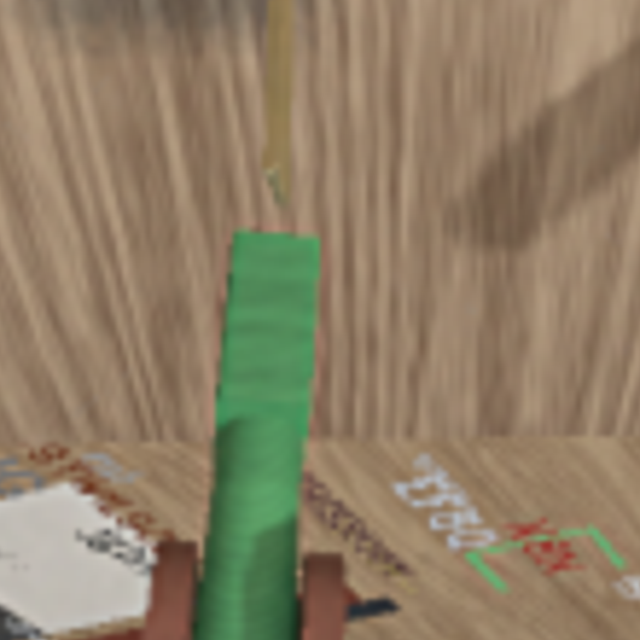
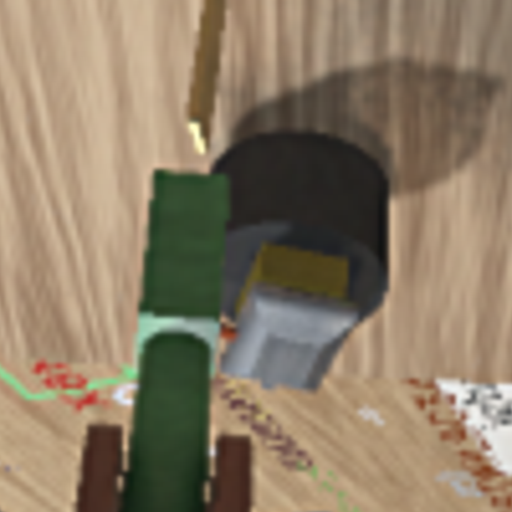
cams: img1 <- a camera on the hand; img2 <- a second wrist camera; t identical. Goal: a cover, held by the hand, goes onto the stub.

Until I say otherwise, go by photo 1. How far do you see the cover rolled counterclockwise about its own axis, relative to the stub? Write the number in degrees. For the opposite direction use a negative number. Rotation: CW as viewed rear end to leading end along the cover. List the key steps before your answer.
Across its leading end, its midline runs from x=230, y=269 to x=316, y=276
Matched to the stub, that would run from x=232, y=276 to x=315, y=268
So it's rolled about 16° clockwise
Answer: -16
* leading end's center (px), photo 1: x=273, y=272
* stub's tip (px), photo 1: x=276, y=189
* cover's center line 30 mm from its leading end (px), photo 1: x=245, y=614
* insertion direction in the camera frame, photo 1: [0.04, -0.81, 0.58]
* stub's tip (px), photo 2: x=197, y=137
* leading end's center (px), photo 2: x=188, y=205
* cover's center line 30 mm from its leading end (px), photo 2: x=164, y=503
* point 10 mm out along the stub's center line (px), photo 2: x=186, y=217
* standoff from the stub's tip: 8.6 mm
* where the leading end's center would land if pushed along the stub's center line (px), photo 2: x=197, y=137
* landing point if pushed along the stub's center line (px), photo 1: x=276, y=189
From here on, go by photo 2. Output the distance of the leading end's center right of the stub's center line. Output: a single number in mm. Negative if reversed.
0.0
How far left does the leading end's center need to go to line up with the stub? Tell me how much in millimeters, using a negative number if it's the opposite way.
0.0
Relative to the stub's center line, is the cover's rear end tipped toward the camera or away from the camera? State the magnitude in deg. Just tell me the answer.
away, 1°
